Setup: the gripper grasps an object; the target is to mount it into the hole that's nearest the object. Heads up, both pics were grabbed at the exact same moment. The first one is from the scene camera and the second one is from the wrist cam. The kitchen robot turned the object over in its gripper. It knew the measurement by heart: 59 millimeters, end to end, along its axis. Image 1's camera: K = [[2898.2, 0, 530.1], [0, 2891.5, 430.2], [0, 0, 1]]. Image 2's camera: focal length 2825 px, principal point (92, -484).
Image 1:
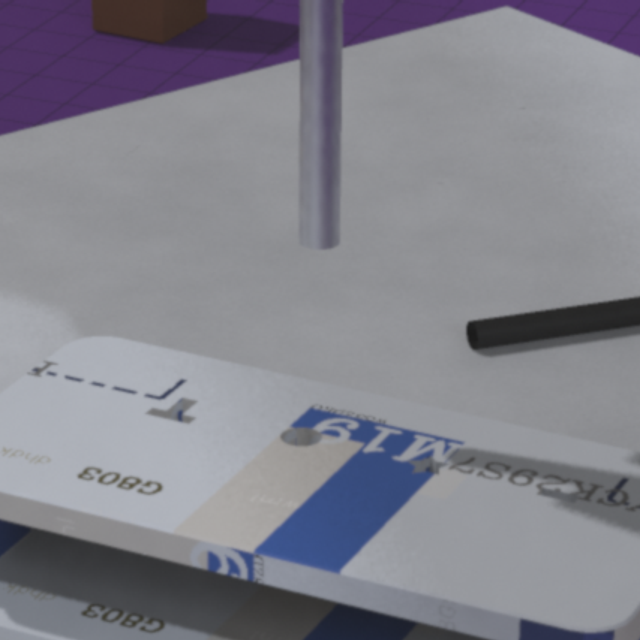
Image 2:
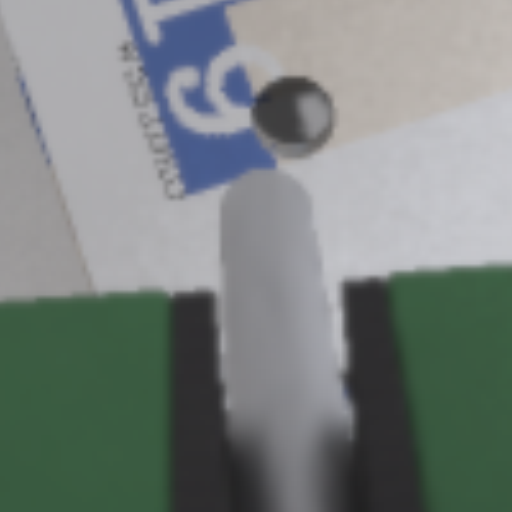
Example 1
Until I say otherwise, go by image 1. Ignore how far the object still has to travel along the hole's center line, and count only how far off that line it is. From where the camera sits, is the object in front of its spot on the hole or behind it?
behind

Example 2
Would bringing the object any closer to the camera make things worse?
No

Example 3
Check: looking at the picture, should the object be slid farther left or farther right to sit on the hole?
Farther left
